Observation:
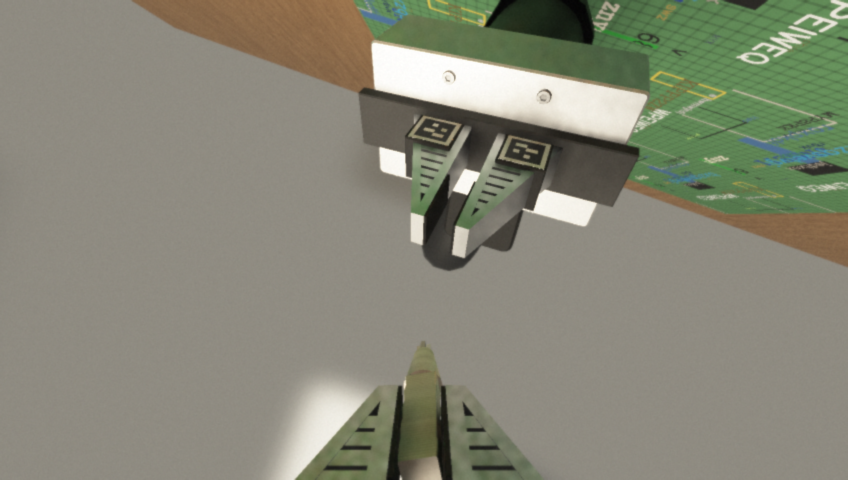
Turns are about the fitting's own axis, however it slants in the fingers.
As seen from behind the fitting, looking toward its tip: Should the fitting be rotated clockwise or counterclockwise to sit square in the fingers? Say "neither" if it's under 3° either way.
Clockwise

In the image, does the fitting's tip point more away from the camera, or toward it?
Away
